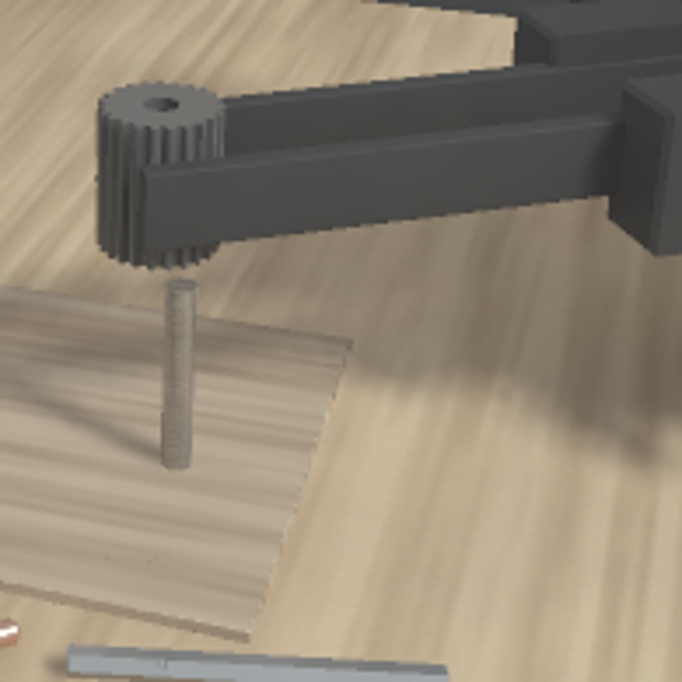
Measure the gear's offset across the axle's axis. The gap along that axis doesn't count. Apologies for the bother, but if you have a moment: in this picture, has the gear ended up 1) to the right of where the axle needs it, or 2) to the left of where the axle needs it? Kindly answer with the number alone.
2
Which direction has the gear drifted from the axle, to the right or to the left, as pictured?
It has drifted to the left.
